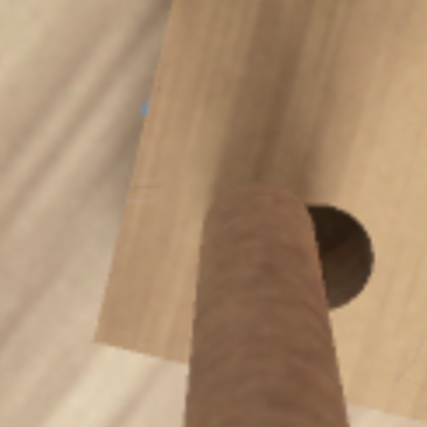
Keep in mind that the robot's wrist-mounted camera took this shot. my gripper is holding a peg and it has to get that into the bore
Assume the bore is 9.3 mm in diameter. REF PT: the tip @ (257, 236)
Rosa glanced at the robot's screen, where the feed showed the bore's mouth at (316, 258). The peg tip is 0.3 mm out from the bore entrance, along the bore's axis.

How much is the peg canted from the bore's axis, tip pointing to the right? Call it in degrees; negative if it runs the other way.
-2
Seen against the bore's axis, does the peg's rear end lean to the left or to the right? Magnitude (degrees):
2 degrees right
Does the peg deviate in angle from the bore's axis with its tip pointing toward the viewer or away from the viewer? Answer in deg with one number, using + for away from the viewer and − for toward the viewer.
1
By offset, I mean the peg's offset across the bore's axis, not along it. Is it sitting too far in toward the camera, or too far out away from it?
Too far in toward the camera
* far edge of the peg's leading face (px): (258, 289)
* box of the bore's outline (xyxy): [259, 204, 373, 312]
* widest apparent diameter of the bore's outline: 115 px
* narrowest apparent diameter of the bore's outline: 108 px
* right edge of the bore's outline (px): (373, 258)
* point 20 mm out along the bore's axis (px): (323, 357)
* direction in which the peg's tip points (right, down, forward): [-0.01, -0.29, 0.96]
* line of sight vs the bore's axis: 19 degrees
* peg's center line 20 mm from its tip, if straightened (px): (252, 331)
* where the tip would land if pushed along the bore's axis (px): (257, 235)
